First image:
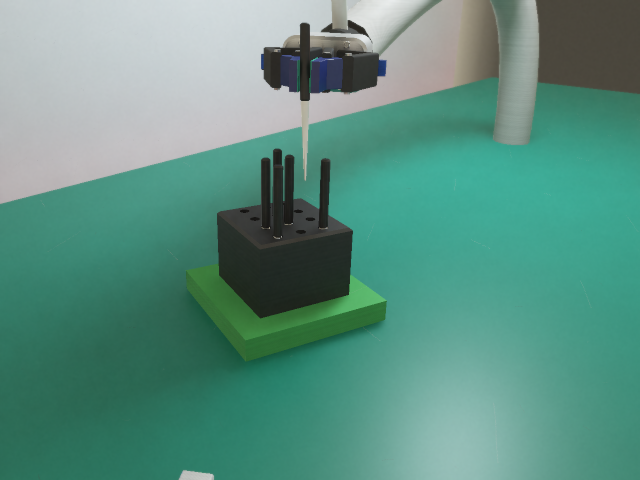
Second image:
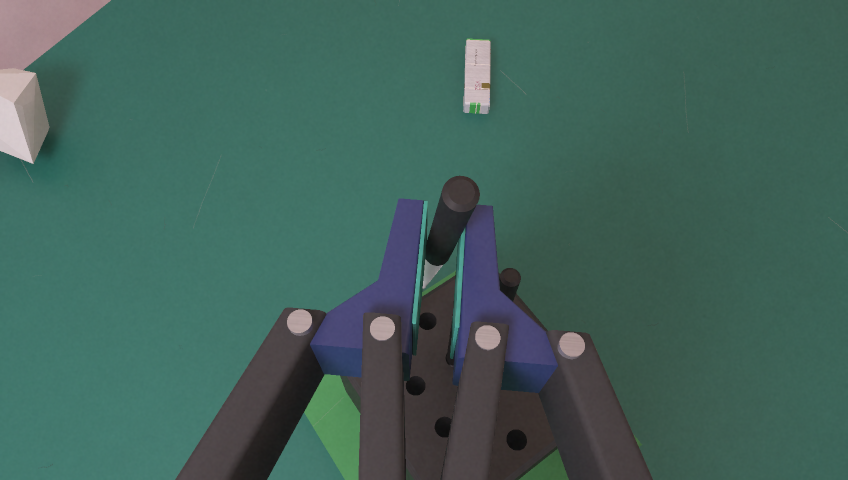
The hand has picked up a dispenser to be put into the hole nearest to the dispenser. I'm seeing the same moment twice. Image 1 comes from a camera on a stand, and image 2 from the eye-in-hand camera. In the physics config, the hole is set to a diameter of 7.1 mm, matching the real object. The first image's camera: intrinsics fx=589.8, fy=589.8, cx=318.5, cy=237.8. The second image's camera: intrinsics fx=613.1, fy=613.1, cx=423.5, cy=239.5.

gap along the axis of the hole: 36 mm

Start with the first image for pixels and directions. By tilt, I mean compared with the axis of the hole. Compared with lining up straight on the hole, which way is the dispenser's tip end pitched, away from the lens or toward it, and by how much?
Toward the lens, 15.5°

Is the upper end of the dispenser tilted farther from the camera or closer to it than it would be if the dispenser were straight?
farther

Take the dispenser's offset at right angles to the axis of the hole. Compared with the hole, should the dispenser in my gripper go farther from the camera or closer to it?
It should go closer to the camera.

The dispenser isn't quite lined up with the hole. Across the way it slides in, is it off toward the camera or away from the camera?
away
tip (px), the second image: (423, 286)
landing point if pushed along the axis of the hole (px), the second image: (422, 326)

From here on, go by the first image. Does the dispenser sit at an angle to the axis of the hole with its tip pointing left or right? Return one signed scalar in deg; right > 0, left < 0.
1.6

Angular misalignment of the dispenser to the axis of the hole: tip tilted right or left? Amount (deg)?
right, 1.6°
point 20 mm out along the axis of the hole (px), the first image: (301, 204)
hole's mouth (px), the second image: (427, 321)
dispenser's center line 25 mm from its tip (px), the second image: (429, 272)
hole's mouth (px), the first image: (300, 231)
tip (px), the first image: (305, 180)
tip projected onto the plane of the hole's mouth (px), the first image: (303, 230)

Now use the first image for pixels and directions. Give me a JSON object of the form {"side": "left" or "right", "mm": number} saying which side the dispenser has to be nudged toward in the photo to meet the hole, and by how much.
{"side": "left", "mm": 2}
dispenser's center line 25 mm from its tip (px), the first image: (305, 142)

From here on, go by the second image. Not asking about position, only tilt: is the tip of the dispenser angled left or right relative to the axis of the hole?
left

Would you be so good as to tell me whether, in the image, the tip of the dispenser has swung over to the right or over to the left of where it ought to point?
It has swung 3.5° over to the left.
